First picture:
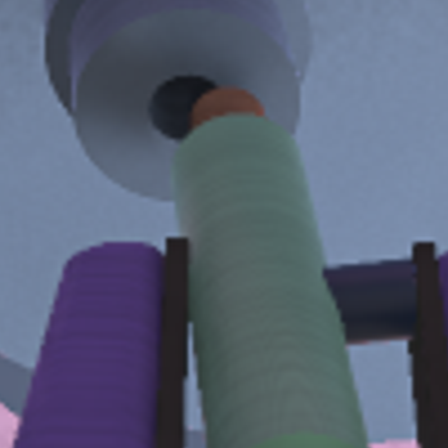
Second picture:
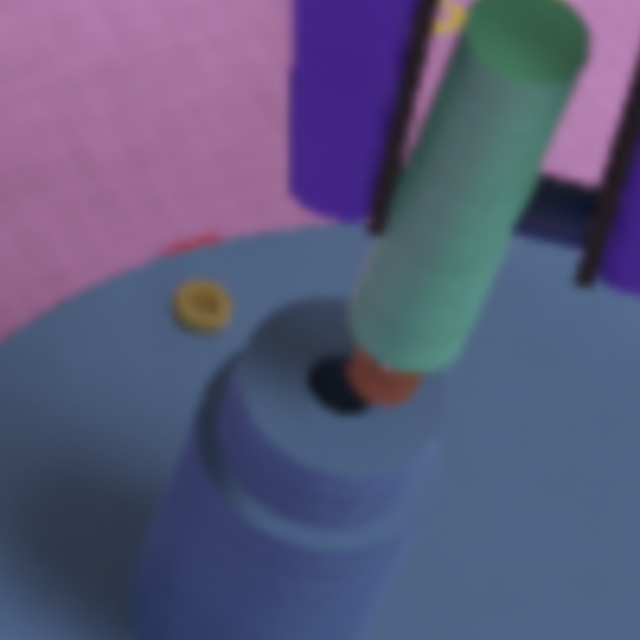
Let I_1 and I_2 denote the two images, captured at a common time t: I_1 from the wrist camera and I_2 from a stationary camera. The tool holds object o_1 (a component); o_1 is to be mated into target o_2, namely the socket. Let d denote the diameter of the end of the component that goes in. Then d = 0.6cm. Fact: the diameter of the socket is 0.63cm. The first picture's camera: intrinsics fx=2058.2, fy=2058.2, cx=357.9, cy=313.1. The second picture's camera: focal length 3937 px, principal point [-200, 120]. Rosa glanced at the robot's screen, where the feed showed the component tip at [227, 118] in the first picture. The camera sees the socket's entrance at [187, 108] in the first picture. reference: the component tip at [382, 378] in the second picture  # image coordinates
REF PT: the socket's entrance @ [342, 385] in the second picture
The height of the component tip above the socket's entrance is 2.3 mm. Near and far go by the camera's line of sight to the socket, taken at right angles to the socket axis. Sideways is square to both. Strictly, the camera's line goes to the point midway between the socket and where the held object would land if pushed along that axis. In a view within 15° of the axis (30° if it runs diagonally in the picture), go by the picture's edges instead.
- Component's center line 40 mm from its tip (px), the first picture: [284, 428]
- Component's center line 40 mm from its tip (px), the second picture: [504, 89]
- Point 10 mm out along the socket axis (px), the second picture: [369, 323]
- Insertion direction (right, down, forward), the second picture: [-0.11, 0.58, 0.81]
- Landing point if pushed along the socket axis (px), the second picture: [376, 392]
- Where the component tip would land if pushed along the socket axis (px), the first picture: [224, 103]

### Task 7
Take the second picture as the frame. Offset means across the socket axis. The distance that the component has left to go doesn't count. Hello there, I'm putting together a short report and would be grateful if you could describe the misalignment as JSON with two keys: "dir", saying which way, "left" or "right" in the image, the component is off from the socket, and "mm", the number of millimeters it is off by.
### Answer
{"dir": "right", "mm": 2.9}

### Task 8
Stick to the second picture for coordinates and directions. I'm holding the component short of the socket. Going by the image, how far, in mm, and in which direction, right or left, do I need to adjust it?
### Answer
2.9 mm, left

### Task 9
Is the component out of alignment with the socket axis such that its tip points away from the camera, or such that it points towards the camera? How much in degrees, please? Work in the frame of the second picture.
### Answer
Towards, 3 deg

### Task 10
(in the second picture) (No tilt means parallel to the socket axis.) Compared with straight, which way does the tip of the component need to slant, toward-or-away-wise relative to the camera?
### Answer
Away from the camera
